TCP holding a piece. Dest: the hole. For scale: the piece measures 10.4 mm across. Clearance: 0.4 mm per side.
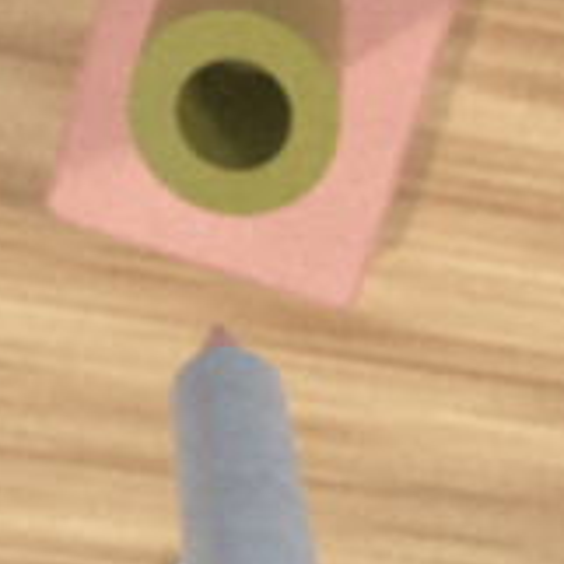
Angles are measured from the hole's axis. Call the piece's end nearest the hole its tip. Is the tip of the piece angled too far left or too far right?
Too far left
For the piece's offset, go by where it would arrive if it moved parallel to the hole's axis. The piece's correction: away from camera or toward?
Toward the camera.
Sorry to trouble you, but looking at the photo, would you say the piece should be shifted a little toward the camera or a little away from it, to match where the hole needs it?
toward
